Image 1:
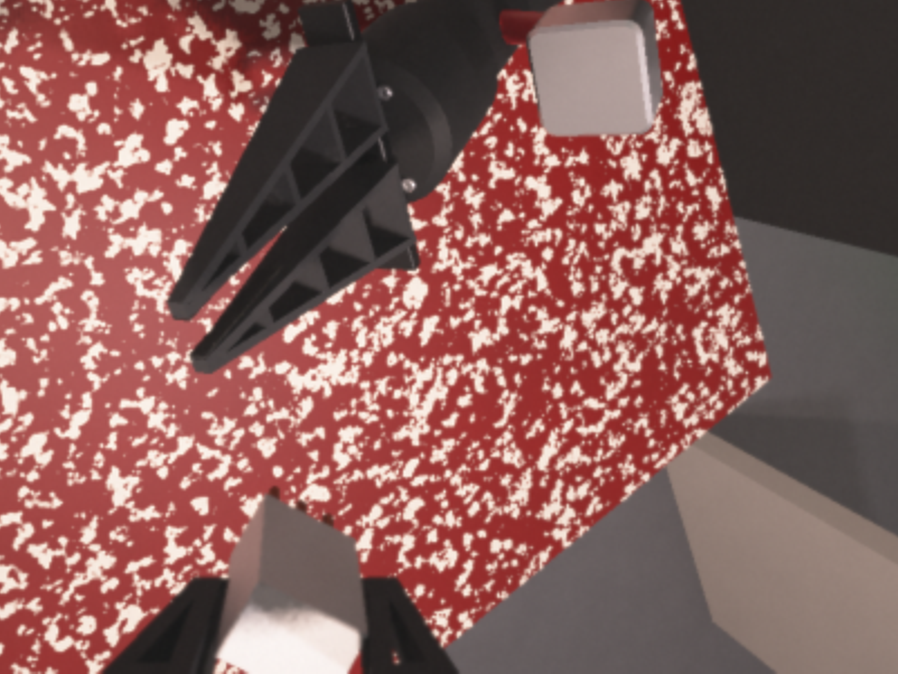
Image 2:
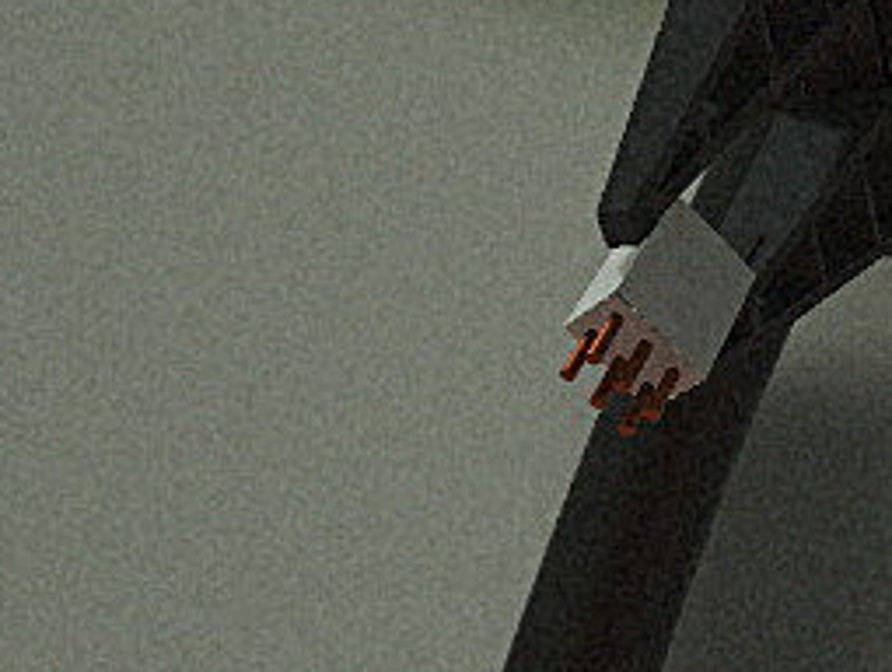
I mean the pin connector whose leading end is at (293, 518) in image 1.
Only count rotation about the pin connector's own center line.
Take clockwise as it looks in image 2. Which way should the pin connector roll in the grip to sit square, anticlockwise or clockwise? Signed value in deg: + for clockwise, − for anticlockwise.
29

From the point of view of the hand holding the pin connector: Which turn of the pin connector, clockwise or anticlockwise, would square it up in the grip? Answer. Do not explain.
Anticlockwise
